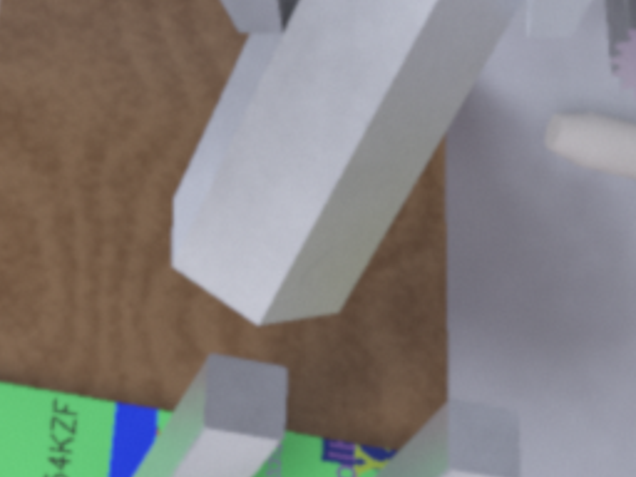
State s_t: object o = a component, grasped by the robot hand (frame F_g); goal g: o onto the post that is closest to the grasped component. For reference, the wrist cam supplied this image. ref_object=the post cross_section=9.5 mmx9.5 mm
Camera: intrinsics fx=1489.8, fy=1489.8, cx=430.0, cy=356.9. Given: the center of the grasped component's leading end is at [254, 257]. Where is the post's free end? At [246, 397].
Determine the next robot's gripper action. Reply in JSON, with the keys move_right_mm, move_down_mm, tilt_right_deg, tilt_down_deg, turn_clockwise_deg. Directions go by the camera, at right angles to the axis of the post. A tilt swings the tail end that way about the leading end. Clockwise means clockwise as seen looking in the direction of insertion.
{"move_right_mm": 8.1, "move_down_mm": -0.3, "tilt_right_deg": -4, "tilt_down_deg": 17, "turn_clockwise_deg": -2}
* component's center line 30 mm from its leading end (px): [387, 5]
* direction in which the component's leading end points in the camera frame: [-0.44, 0.66, 0.61]
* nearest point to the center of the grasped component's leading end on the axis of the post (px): [334, 272]
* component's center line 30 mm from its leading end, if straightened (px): [367, 73]
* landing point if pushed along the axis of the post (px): [176, 387]
